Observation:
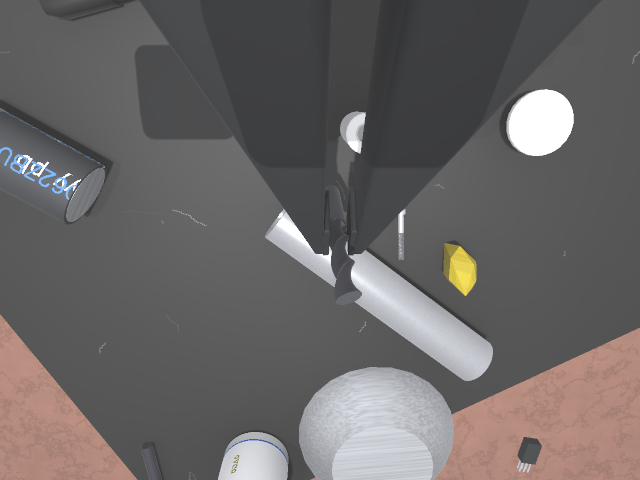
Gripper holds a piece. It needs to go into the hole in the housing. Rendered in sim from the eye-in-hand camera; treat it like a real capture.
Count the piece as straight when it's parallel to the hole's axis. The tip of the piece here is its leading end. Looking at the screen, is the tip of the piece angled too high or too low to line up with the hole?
Too high
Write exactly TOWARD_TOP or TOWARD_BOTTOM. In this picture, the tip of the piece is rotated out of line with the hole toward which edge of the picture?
TOWARD_TOP
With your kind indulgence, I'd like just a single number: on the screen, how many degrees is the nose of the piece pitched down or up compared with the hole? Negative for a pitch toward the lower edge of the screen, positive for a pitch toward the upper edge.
+8.0°
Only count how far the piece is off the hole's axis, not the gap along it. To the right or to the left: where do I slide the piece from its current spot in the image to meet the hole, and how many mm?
To the right, 14.0 mm
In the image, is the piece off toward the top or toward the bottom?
Bottom
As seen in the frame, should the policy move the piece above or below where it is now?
Above
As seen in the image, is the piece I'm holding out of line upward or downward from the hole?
downward
